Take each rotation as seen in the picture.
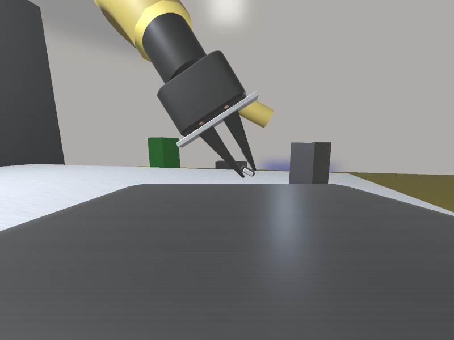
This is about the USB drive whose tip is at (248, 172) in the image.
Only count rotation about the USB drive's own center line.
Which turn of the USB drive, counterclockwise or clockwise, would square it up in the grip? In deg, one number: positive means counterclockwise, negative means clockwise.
-30

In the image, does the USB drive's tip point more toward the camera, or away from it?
toward
